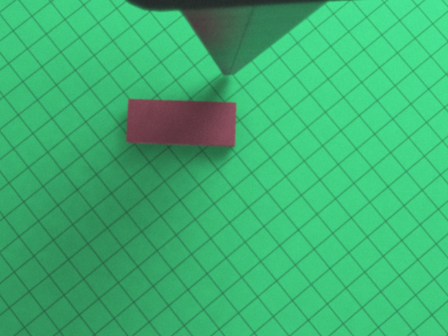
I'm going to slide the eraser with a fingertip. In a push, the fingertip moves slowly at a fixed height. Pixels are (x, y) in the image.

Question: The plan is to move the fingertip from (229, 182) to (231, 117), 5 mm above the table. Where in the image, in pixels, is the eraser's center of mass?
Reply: (182, 123)

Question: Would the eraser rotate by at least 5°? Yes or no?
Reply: Yes
